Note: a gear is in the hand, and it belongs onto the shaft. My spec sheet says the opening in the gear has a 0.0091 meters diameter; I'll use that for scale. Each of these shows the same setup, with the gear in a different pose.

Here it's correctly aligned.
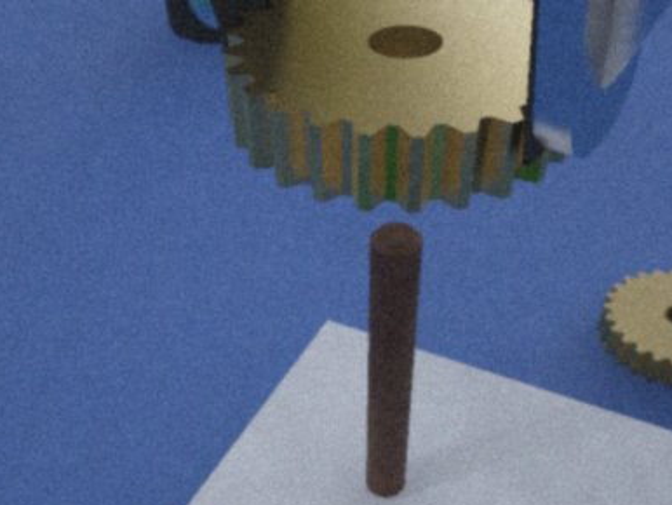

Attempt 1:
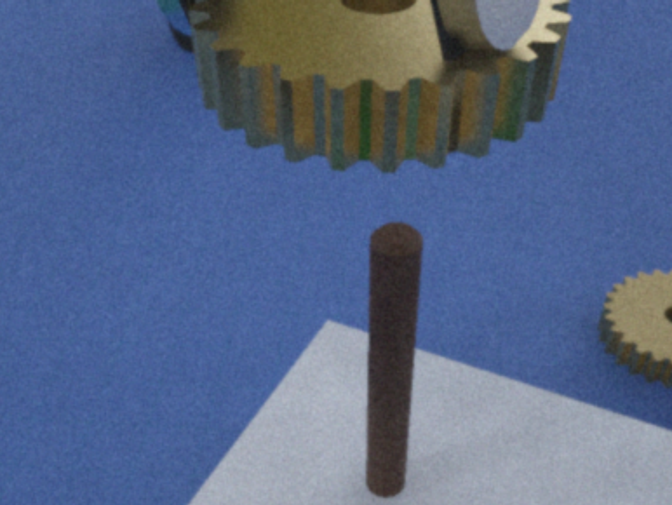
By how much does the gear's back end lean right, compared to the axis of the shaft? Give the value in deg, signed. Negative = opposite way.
1
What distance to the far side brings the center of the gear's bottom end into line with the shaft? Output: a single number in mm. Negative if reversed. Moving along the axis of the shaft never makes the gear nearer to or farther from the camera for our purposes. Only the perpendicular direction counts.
-0.5
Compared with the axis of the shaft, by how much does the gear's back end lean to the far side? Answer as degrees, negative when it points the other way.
0
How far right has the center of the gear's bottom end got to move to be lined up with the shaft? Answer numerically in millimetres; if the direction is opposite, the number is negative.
3.5
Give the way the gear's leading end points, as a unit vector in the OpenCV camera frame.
[0.01, 0.66, 0.75]

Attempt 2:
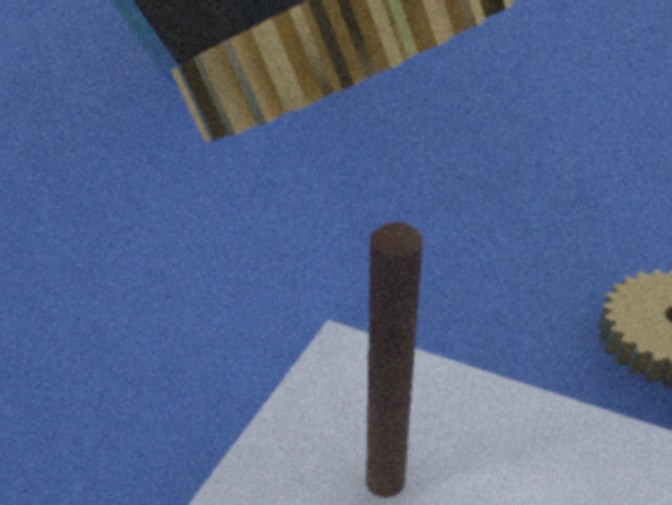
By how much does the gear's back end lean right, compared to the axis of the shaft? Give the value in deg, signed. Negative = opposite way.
-23
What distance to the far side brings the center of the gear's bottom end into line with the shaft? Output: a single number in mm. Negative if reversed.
-4.3
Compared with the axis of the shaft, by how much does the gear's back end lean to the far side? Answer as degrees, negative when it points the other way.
21
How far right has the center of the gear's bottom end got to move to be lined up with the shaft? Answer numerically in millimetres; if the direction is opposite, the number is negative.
5.7
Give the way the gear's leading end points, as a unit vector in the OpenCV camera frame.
[0.40, 0.83, 0.40]

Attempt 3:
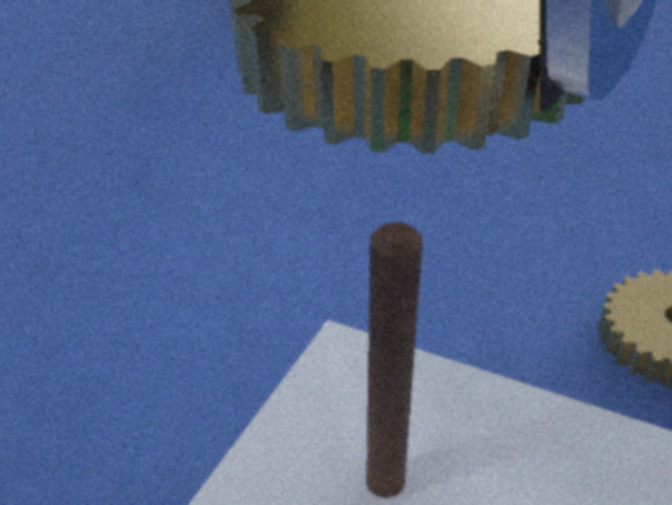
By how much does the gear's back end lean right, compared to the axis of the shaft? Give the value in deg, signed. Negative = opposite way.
0
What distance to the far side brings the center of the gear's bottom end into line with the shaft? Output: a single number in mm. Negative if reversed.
-2.4
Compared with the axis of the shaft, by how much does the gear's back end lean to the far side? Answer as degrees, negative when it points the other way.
0
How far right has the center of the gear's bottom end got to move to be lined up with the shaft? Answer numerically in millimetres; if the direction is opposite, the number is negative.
-1.2
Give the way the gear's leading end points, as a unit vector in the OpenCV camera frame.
[0.03, 0.67, 0.74]

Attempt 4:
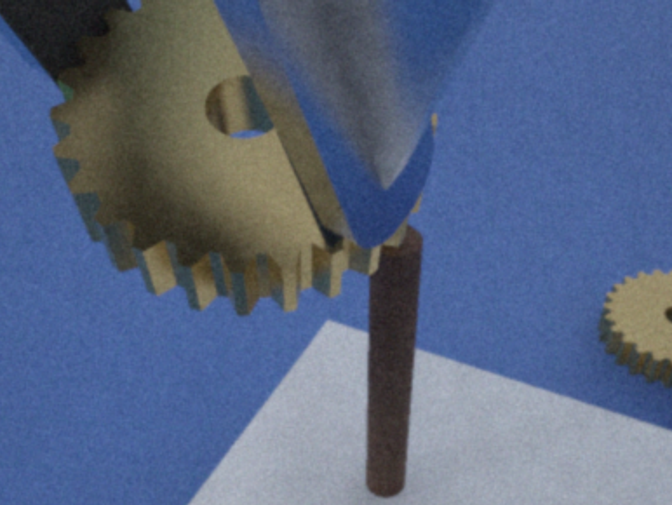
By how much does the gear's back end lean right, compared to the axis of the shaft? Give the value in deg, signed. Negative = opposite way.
2
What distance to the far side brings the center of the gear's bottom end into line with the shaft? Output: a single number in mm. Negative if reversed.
7.0
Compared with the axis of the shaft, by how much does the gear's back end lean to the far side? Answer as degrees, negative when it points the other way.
-20
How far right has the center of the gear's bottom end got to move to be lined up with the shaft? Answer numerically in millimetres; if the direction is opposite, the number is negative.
19.4
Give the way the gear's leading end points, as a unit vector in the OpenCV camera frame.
[-0.02, 0.37, 0.93]

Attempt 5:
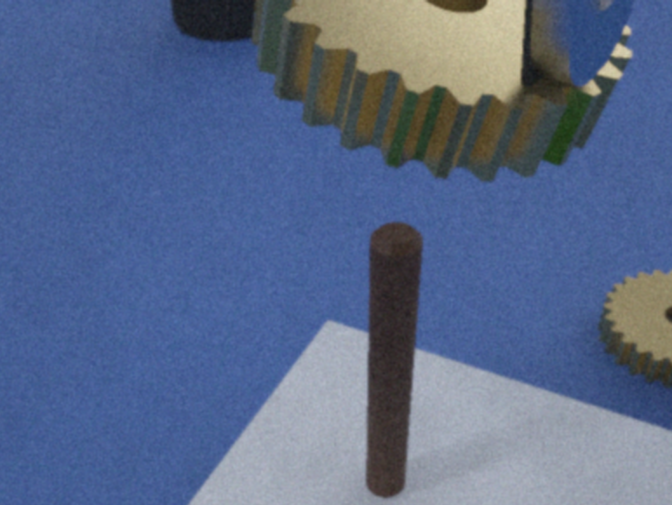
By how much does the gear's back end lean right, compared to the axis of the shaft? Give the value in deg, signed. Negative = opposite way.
12
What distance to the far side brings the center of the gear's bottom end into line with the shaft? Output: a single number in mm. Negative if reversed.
-1.8
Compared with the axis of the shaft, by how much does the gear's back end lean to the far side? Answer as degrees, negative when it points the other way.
-5
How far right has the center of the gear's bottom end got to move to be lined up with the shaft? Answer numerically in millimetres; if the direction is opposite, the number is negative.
-2.9
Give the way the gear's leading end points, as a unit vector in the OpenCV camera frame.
[-0.17, 0.57, 0.80]
